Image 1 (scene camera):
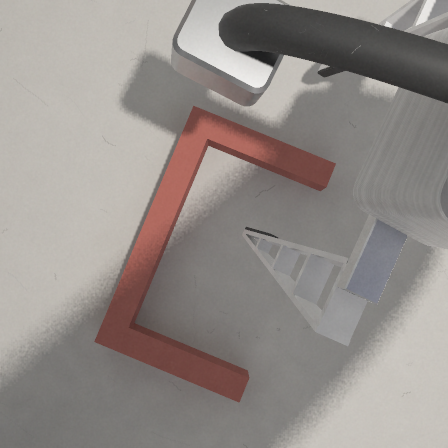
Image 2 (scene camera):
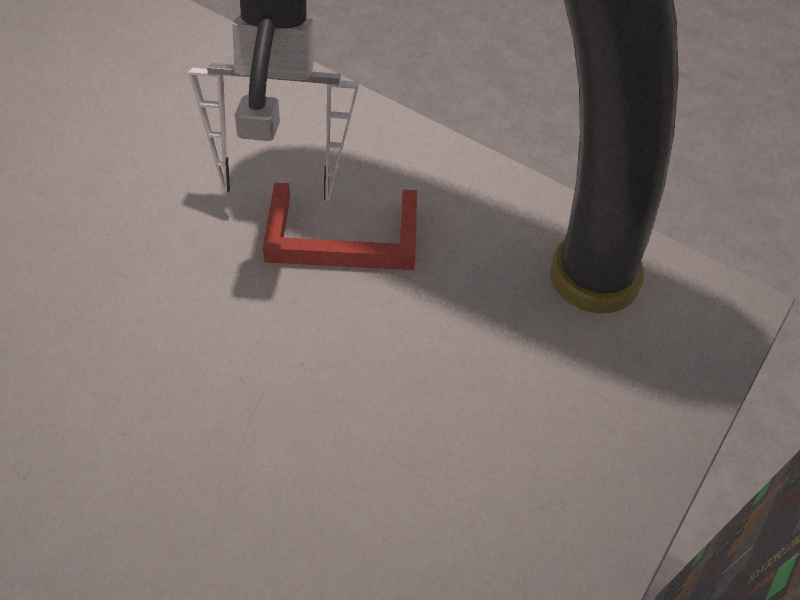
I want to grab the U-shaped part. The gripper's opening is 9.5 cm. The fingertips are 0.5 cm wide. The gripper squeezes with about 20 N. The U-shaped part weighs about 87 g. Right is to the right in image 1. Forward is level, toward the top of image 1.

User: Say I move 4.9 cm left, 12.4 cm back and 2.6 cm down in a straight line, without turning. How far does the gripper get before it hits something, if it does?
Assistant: About 6.0 cm
